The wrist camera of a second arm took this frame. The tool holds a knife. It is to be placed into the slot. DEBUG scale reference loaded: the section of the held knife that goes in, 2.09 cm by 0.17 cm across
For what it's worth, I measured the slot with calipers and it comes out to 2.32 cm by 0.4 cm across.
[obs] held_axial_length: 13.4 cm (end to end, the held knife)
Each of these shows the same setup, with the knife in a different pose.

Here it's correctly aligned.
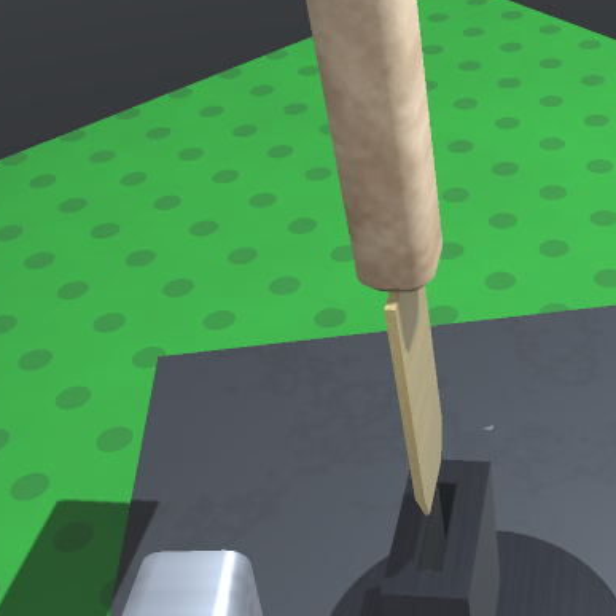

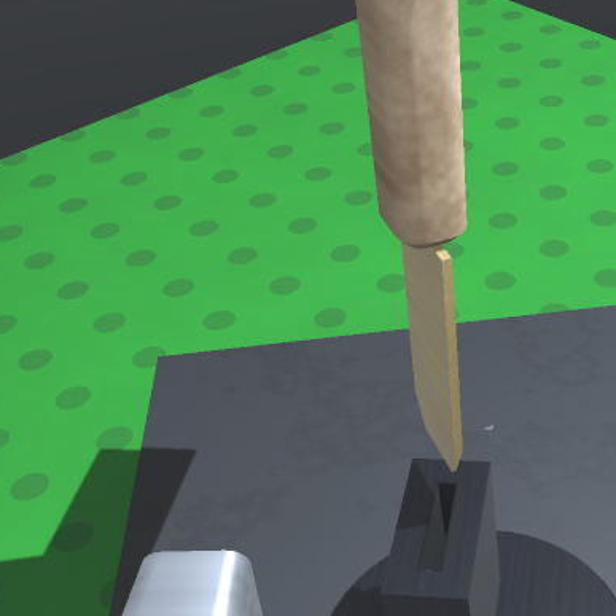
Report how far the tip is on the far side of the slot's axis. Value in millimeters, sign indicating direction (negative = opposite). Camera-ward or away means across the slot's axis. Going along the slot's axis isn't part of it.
+11
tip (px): (440,449)

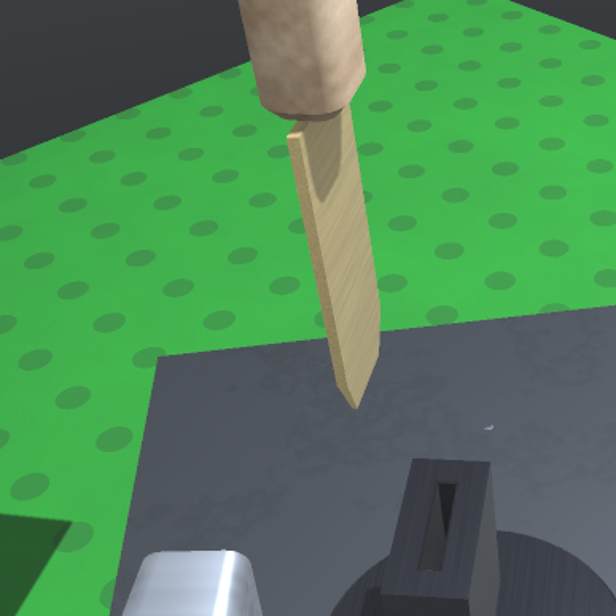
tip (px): (366,380)

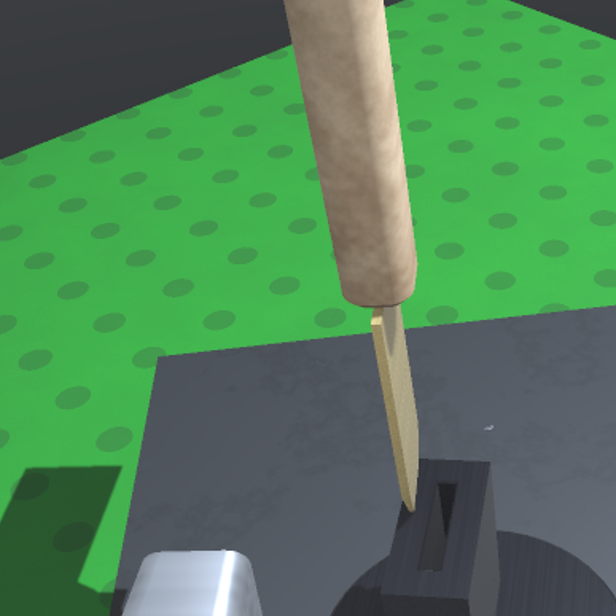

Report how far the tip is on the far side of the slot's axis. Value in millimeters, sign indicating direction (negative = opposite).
+11
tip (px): (414,486)

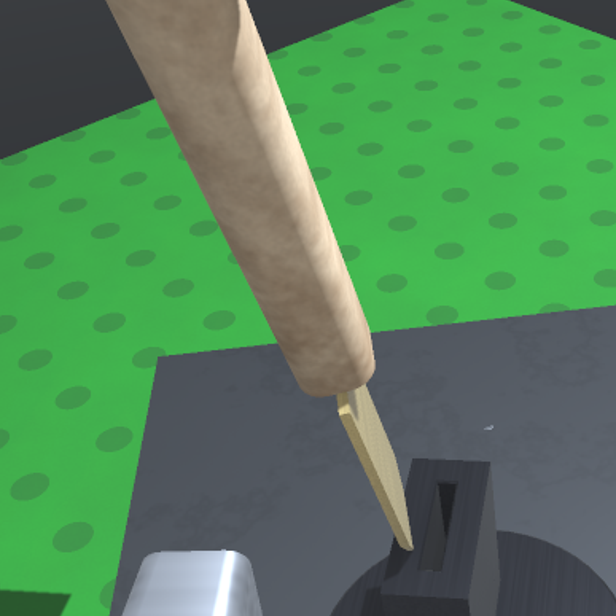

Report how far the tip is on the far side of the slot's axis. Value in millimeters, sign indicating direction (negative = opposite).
+1
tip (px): (406,520)

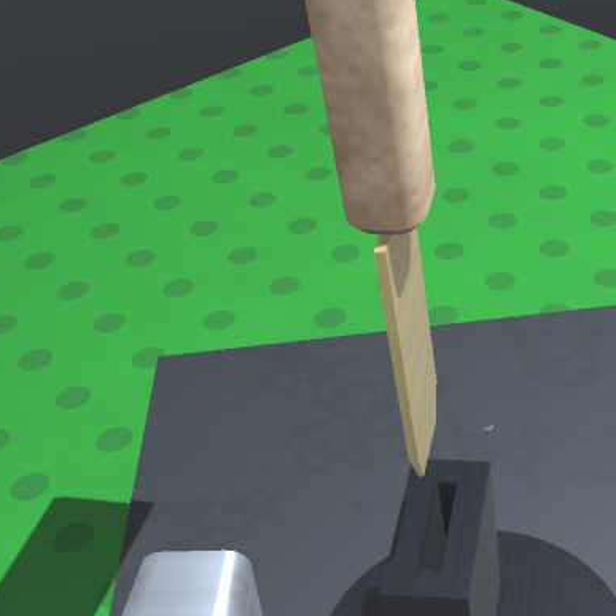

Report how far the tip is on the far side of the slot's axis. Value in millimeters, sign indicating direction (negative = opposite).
+1
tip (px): (427,449)

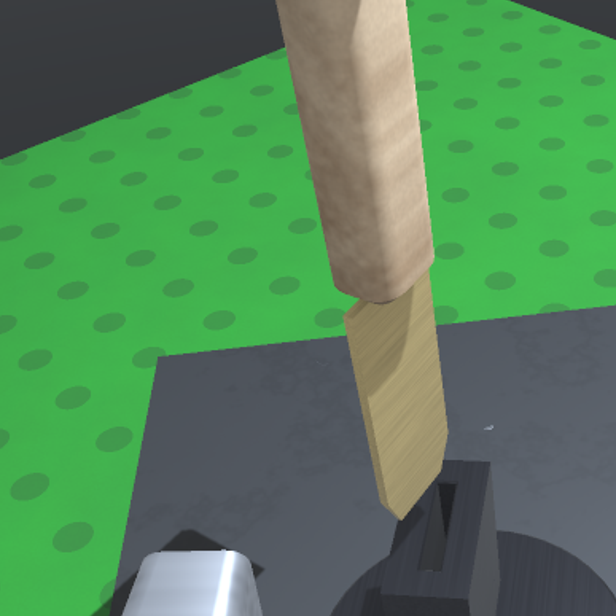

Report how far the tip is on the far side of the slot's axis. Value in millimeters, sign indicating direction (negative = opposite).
-1
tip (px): (419,494)
